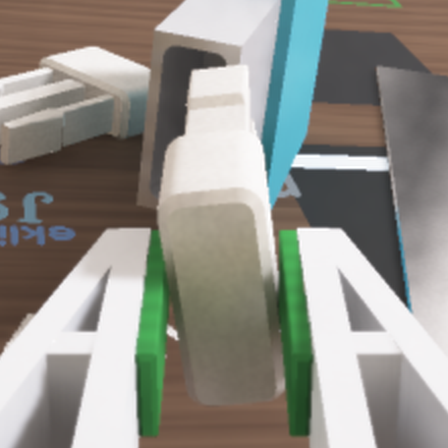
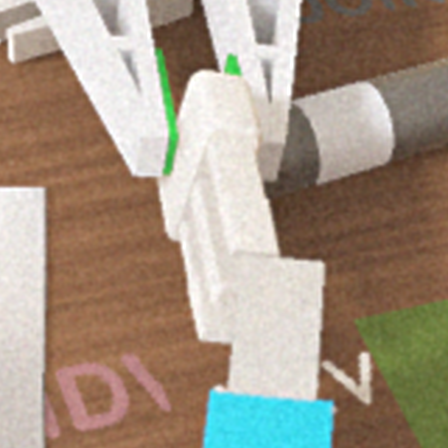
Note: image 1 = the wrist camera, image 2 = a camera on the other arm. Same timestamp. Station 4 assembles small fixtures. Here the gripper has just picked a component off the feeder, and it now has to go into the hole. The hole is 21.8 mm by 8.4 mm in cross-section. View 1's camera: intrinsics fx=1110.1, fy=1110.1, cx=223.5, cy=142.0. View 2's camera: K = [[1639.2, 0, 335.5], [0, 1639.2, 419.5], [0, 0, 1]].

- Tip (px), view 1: (228,134)
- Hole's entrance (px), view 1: (187,128)
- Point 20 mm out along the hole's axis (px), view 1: (141,189)
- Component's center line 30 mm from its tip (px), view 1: (225,258)
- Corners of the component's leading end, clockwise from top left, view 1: (190,70), (247,64), (263,195), (210,201)
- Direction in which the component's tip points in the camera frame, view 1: [0.01, -0.43, 0.90]
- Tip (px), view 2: (238,298)
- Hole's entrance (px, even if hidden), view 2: (277,320)
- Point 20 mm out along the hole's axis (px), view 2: (285,226)
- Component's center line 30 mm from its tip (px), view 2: (210,167)
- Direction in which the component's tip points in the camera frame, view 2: [0.19, 0.73, -0.65]
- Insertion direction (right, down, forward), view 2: [-0.04, 0.76, -0.65]
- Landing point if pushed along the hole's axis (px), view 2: (237,309)
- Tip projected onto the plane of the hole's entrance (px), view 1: (232,128)

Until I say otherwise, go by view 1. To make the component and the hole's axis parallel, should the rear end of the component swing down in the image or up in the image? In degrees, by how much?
Up, 4 degrees

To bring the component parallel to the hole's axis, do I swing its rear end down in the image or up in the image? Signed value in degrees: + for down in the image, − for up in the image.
-4

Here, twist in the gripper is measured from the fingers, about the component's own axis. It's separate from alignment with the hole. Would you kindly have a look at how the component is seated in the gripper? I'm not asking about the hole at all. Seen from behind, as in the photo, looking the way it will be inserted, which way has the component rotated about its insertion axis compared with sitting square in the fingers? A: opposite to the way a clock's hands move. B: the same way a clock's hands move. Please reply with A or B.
A

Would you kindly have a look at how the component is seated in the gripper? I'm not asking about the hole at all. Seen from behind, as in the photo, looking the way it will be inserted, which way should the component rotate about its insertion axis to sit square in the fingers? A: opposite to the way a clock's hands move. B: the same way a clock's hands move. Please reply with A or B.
B

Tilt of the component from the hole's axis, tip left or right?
Left

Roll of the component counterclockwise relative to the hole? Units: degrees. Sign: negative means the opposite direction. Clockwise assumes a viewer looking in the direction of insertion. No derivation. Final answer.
14

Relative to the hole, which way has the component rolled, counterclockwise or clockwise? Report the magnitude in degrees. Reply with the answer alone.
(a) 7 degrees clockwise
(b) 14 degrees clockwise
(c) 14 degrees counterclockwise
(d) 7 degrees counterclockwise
c

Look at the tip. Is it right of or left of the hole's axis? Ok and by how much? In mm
Right, 6.0 mm

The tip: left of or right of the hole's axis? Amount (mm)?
Right, 6.0 mm

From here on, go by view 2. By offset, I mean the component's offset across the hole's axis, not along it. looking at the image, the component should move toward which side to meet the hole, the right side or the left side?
the right side

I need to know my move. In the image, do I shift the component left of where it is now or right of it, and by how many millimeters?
Right of it, 5.9 mm

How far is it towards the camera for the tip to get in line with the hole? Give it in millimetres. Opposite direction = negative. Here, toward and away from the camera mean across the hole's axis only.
-1.3
